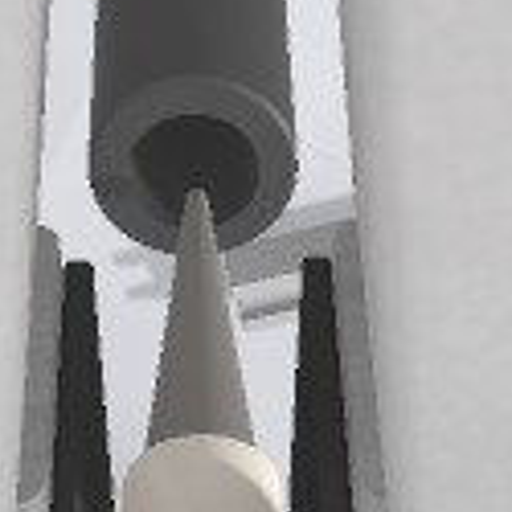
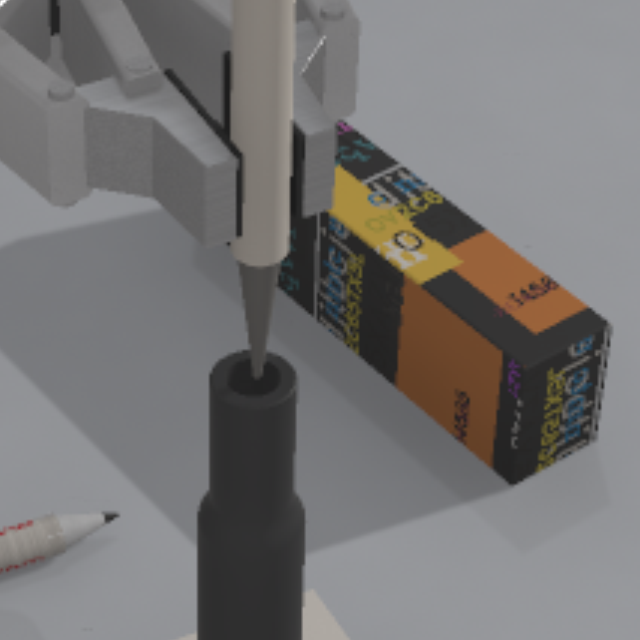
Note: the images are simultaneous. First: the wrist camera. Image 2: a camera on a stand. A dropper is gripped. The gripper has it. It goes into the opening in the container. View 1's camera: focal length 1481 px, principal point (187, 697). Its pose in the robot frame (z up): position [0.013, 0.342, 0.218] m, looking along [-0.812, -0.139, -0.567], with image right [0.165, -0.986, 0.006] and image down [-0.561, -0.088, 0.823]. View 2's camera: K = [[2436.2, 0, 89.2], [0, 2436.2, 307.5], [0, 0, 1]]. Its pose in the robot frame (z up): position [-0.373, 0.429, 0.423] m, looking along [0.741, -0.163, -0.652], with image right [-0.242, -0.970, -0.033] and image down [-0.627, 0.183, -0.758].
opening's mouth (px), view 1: (193, 174)
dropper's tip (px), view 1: (196, 197)
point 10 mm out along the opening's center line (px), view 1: (194, 259)
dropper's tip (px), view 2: (257, 375)
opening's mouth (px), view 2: (253, 377)
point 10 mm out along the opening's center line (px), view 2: (254, 336)
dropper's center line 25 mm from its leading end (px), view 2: (259, 270)
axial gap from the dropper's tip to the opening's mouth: 1 mm
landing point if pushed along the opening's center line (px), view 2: (257, 380)
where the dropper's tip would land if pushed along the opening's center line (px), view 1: (196, 186)

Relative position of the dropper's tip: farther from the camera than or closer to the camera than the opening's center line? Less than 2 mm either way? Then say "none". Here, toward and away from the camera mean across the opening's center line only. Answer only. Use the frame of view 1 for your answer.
none

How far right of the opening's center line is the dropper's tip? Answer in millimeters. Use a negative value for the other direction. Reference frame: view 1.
0
